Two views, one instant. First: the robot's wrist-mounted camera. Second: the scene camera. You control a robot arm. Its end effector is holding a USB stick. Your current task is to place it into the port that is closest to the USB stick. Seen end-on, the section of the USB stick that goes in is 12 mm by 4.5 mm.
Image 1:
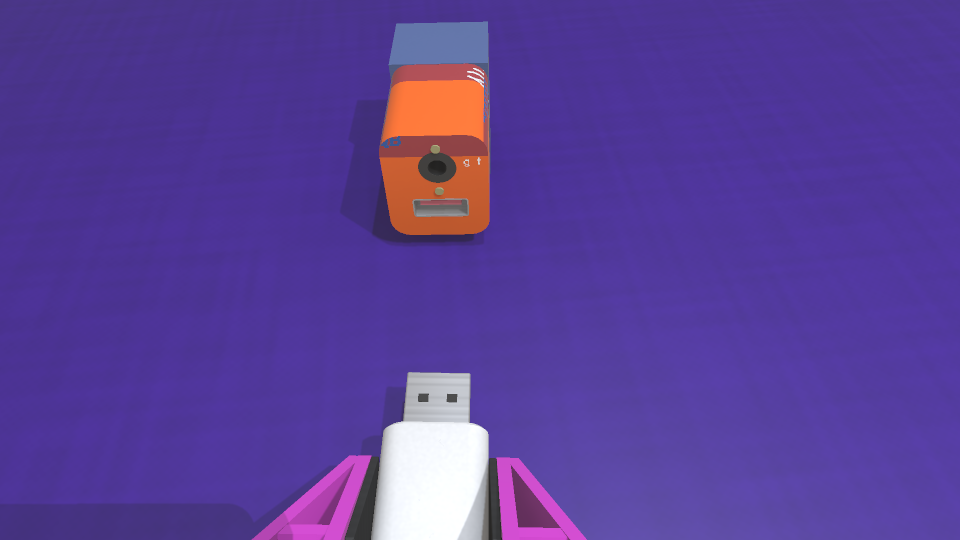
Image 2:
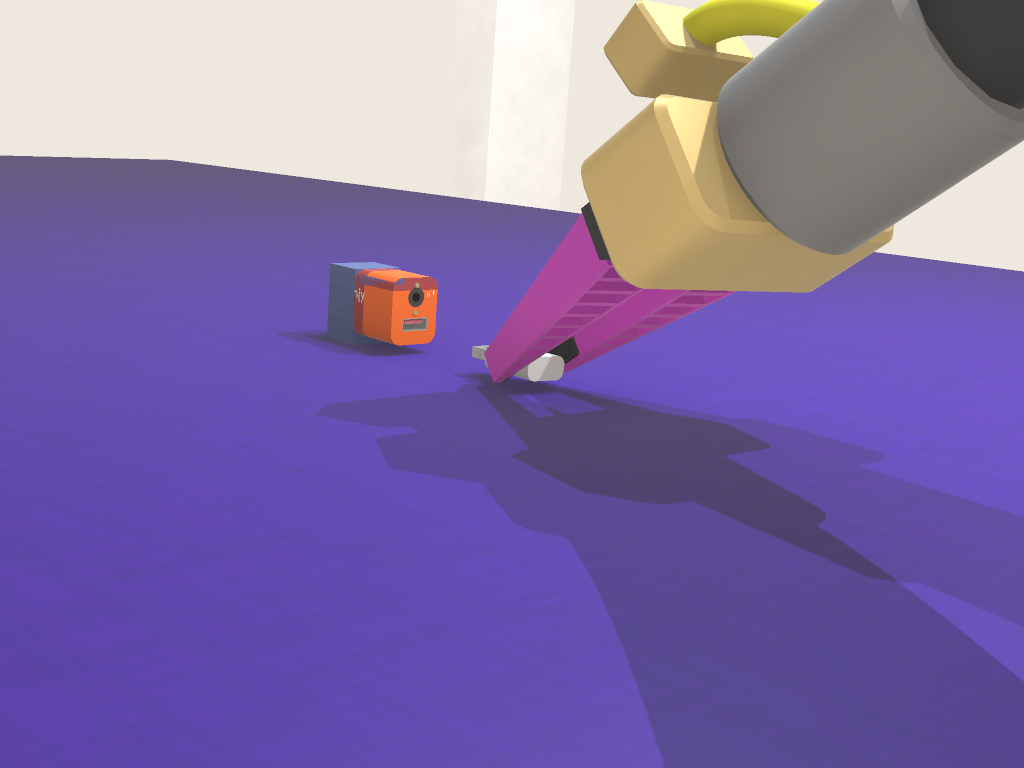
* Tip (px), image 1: (439, 378)
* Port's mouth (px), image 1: (441, 207)
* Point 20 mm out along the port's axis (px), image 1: (436, 270)
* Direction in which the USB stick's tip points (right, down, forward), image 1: [0.00, -0.74, 0.67]
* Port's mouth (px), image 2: (414, 324)
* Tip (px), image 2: (483, 351)
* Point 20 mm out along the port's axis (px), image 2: (443, 332)
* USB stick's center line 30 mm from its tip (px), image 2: (532, 364)
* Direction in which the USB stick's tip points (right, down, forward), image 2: [-0.65, -0.20, 0.73]
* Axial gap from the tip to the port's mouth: 0.0449 m
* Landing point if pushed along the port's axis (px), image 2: (417, 332)
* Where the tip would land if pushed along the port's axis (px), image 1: (448, 219)
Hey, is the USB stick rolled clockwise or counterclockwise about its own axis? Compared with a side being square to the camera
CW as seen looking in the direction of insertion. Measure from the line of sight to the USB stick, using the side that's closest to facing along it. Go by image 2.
Counterclockwise
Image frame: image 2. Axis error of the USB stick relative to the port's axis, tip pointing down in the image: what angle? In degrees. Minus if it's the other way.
0
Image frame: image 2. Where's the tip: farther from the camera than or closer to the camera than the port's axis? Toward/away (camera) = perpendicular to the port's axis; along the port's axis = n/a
Farther
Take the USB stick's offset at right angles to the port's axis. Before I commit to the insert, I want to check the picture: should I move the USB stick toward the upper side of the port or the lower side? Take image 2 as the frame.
Move it toward the upper side in the picture.
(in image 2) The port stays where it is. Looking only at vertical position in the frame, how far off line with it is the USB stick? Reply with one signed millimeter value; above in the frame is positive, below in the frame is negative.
-3.1 mm
